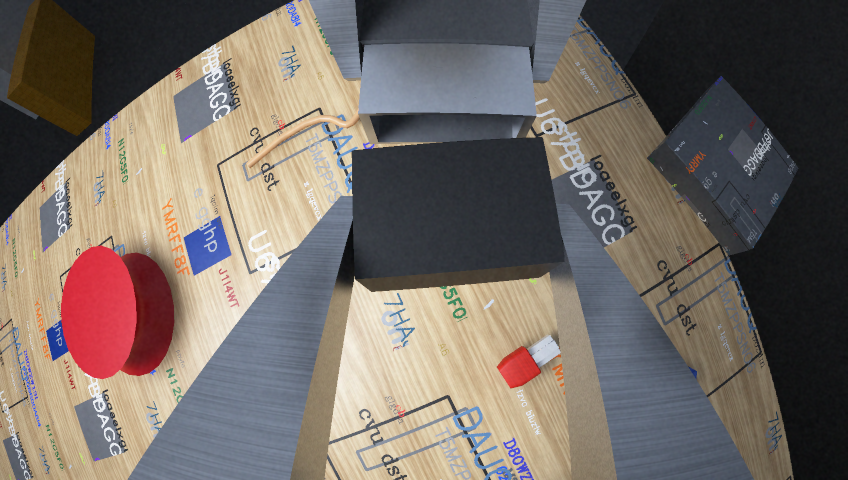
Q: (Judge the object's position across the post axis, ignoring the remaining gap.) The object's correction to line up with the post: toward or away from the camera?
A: Toward

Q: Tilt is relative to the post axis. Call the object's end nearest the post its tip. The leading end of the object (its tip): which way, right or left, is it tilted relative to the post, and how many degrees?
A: Left, 5°

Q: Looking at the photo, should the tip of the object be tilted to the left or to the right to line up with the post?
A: To the right.

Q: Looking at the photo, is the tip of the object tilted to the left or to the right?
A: To the left.

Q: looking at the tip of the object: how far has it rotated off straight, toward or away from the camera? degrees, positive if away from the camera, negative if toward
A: +5°
